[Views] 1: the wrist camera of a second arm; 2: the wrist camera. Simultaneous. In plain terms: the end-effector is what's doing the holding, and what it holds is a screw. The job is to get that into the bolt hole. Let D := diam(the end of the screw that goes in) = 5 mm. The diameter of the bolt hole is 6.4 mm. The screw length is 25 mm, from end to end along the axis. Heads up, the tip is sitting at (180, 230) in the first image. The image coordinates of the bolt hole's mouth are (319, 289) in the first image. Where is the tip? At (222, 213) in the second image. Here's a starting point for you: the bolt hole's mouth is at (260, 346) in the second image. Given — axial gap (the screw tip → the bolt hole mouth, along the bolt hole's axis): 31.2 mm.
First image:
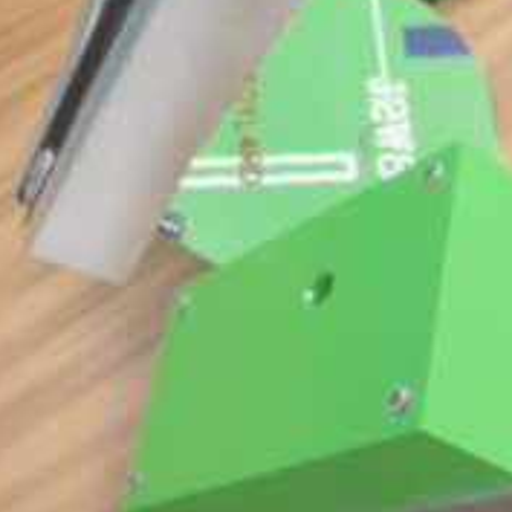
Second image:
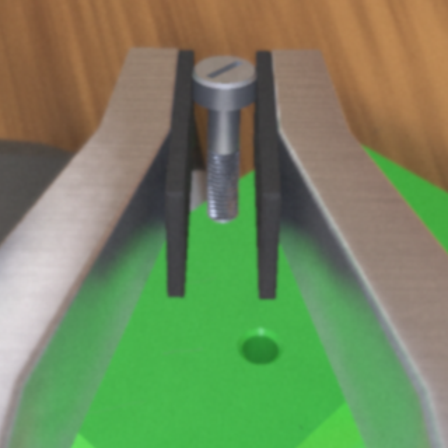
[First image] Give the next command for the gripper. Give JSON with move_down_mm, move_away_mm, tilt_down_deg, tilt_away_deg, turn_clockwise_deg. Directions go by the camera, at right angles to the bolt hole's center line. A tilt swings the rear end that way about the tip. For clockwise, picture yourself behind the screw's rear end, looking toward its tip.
{"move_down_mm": -1.6, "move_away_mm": 6.7, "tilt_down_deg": -6, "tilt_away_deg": -2, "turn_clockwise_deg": 0}
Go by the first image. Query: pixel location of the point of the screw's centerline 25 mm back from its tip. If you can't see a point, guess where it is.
(37, 177)
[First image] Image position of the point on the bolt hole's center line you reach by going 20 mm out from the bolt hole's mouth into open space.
(227, 242)
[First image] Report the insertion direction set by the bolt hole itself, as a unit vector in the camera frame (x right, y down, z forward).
[0.81, 0.42, 0.42]
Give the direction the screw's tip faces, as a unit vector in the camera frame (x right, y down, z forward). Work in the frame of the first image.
[0.86, 0.32, 0.39]
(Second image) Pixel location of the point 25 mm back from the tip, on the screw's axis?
(224, 72)
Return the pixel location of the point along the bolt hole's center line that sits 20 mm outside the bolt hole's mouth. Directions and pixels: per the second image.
(264, 265)
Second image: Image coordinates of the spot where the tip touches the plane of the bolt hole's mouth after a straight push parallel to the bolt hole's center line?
(220, 346)
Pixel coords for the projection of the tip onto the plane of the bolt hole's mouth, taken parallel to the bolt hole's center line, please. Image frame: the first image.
(331, 306)
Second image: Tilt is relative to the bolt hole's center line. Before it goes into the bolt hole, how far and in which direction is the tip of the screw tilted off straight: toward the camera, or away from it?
6.3° toward the camera
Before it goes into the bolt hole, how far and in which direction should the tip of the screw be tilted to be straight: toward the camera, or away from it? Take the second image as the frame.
6.3° away from the camera
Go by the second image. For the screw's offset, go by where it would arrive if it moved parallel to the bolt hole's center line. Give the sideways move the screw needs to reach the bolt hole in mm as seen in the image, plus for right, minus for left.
+7 mm
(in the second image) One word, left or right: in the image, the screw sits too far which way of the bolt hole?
left
